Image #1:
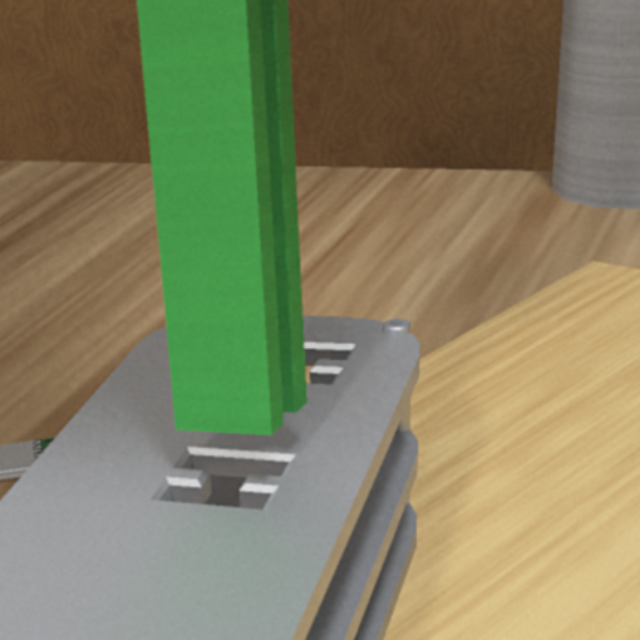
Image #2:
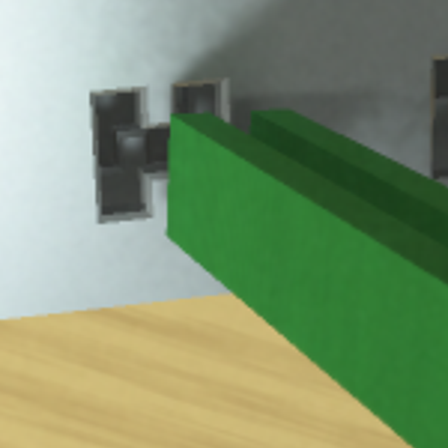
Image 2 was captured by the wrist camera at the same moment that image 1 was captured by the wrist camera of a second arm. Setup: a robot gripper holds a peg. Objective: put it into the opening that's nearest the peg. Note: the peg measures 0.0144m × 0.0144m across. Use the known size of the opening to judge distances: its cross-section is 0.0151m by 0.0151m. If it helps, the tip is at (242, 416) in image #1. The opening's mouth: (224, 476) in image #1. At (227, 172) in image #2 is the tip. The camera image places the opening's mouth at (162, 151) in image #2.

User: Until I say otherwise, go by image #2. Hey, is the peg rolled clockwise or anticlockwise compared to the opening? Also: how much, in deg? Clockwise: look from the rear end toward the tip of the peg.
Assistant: 5° clockwise
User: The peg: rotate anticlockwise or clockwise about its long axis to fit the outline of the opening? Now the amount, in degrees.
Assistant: 5° anticlockwise
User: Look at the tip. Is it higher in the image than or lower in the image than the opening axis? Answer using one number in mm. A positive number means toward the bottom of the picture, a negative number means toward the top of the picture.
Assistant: 0.7
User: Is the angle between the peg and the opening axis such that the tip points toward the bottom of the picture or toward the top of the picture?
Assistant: Down
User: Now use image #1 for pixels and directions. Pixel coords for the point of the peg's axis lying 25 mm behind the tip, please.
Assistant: (230, 239)
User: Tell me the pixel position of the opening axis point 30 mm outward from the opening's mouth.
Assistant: (210, 273)
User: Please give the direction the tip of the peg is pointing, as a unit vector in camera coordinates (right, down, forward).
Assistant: [0.11, 0.91, 0.40]
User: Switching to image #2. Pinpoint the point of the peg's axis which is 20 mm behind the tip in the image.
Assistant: (300, 220)
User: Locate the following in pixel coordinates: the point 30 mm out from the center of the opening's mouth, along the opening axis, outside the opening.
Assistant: (226, 239)
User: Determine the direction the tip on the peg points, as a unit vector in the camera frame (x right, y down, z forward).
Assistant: [-0.21, -0.24, 0.95]
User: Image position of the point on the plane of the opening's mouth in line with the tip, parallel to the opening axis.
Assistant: (213, 155)
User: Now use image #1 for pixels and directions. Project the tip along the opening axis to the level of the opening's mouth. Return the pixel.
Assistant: (244, 457)
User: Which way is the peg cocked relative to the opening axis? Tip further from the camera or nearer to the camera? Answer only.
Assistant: Nearer
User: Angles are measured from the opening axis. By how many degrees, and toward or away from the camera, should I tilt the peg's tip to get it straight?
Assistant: 8 degrees, away from the camera.
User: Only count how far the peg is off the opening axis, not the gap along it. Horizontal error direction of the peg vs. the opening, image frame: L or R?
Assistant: R
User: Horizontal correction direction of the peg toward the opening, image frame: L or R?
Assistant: L
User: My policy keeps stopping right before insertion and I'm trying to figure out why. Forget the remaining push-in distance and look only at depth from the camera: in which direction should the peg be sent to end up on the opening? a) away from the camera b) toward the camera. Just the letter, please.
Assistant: b
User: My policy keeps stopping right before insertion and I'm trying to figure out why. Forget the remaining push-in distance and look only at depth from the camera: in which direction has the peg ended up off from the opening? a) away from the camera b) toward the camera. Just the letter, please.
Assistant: a
